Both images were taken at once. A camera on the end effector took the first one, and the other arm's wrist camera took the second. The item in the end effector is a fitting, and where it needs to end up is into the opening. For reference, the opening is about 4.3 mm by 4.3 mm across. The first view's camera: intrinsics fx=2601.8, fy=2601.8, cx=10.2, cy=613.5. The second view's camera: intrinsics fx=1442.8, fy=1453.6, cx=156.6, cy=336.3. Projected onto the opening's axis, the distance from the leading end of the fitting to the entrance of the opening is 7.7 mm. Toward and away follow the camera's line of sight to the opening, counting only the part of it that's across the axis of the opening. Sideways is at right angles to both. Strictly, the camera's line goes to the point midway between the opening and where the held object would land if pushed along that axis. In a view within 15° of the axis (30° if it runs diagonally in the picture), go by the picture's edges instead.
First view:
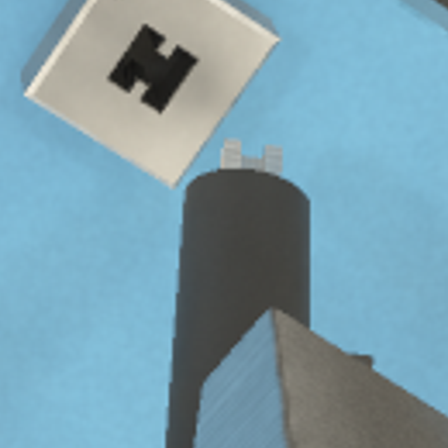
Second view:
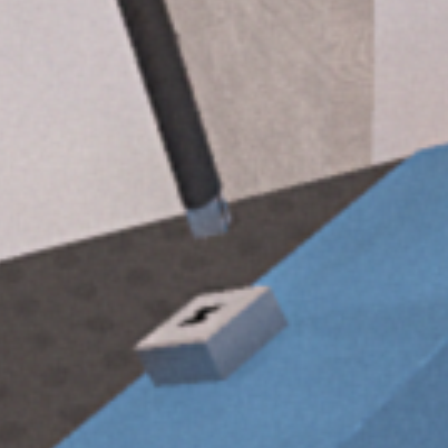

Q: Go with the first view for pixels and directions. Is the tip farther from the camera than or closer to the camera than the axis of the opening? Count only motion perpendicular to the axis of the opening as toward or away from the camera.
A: farther
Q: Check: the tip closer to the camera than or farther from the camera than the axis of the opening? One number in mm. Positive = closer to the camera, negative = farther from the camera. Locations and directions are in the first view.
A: -6
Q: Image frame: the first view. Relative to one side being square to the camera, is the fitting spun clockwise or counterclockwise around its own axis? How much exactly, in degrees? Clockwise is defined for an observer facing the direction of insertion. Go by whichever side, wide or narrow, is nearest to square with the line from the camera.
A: 8 deg clockwise
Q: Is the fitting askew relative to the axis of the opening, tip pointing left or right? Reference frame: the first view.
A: right
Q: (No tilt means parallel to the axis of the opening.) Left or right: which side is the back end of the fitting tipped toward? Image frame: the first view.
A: Left
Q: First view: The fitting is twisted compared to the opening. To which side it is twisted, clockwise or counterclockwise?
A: Counterclockwise
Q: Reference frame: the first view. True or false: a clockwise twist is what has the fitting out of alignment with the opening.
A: False
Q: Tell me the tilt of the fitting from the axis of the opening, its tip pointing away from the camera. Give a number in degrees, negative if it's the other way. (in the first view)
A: -7
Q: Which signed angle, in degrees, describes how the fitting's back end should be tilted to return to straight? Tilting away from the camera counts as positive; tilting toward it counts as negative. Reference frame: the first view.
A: -7°
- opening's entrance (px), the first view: (152, 69)
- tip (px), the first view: (248, 166)
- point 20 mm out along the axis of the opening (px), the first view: (185, 164)
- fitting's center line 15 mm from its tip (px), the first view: (244, 285)
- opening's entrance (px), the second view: (200, 315)
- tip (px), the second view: (212, 229)
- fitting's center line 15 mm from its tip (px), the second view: (176, 114)
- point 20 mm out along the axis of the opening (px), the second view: (126, 164)
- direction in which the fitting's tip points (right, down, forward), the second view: [0.30, 0.85, 0.45]
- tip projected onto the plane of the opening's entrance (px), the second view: (240, 285)
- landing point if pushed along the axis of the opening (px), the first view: (233, 130)
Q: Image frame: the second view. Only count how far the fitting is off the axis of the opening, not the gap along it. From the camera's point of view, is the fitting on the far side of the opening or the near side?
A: The far side
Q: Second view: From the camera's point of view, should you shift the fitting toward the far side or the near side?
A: The near side
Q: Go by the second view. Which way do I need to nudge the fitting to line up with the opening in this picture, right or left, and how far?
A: Left, 6 mm
